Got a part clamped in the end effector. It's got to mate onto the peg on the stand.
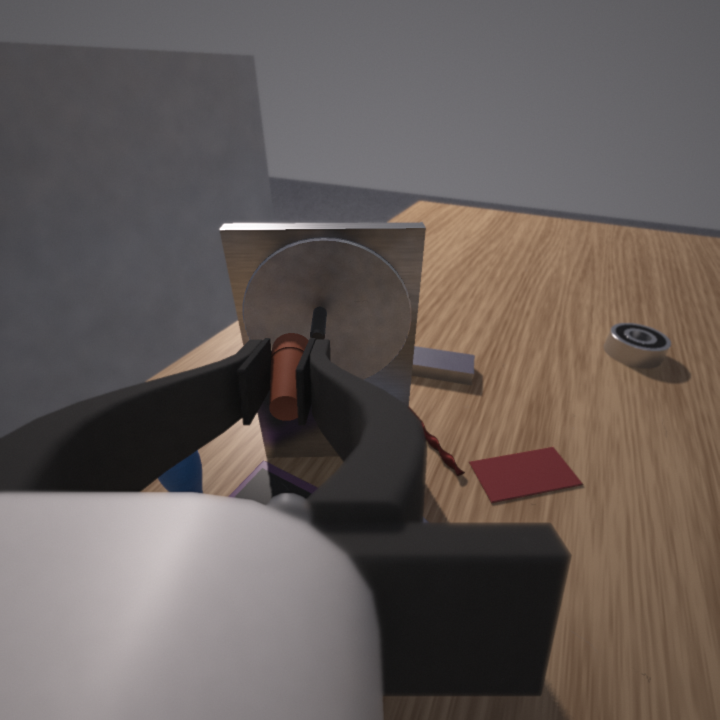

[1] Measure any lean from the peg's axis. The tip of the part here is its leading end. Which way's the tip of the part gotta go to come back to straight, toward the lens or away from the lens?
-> Toward

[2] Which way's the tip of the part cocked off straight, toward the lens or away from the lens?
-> Away

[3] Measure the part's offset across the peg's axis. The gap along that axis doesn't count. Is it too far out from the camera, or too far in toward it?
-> Too far out from the camera, 2 mm.

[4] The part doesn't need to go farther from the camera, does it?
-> No, it doesn't.

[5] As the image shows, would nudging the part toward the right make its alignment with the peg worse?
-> No

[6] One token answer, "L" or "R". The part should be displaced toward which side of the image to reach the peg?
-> R

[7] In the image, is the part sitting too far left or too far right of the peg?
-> Left

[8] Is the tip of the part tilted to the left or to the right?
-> The tip is tilted to the left.
